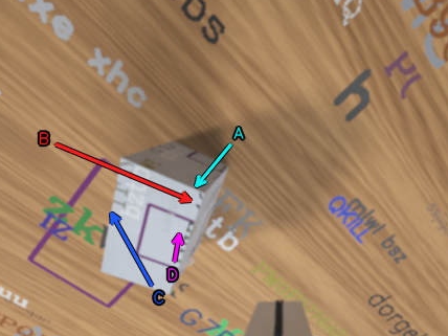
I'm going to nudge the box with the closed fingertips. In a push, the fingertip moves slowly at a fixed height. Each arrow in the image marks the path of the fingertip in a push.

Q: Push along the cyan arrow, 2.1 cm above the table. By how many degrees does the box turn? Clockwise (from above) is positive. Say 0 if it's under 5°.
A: 0
